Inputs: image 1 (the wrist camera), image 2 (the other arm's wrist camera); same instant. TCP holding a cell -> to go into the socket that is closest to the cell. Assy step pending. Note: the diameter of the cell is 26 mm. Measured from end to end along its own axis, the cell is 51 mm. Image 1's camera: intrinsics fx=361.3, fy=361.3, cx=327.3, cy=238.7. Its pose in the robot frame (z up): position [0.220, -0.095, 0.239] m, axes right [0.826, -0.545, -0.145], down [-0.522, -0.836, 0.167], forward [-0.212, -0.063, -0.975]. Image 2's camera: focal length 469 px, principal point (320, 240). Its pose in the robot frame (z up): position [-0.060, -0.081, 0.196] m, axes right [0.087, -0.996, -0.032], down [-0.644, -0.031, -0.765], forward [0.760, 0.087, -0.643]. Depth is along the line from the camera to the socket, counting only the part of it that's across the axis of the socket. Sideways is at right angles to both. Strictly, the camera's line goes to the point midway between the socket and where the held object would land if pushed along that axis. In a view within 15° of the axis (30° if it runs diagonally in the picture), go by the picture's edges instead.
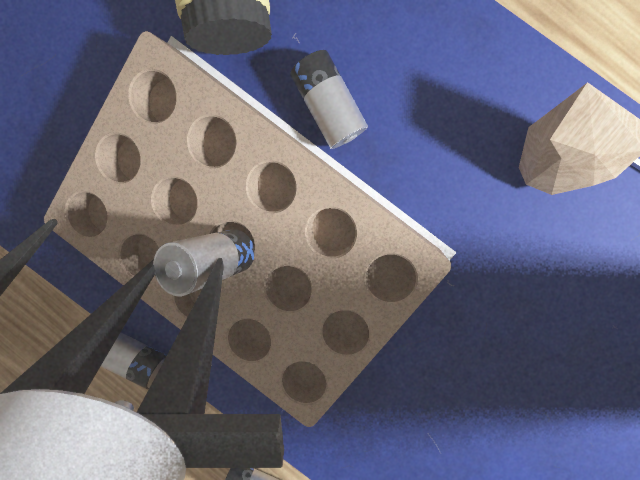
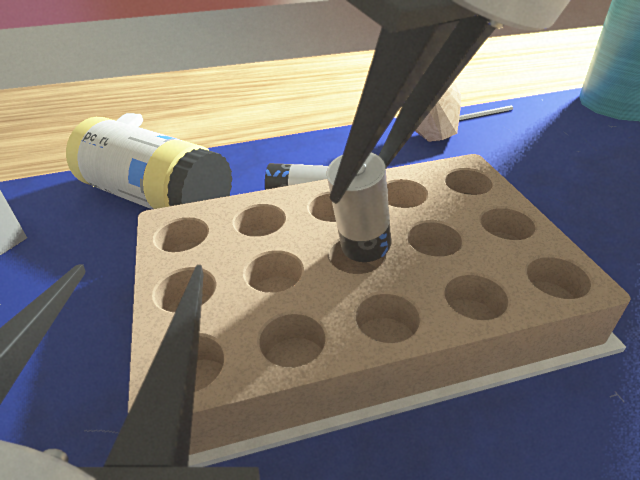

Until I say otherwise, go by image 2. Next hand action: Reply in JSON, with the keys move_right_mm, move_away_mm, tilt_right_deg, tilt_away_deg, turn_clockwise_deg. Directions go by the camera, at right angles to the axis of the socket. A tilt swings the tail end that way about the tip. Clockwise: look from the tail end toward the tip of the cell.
{"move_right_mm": -4.7, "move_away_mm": -3.0, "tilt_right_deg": 7, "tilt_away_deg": 9, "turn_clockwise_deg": 0}
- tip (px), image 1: (235, 250)
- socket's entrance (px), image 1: (230, 245)
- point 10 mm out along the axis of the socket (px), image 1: (223, 248)
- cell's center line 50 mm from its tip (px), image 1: (174, 269)
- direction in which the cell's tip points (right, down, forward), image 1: [0.34, -0.15, 0.93]
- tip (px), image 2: (366, 242)
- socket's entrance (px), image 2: (356, 253)
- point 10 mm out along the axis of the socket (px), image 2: (357, 238)
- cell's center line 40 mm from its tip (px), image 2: (358, 186)
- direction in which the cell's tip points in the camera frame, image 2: [0.16, 0.65, 0.74]
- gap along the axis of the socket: 5 mm
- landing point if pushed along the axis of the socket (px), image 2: (365, 249)
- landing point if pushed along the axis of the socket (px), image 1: (239, 249)
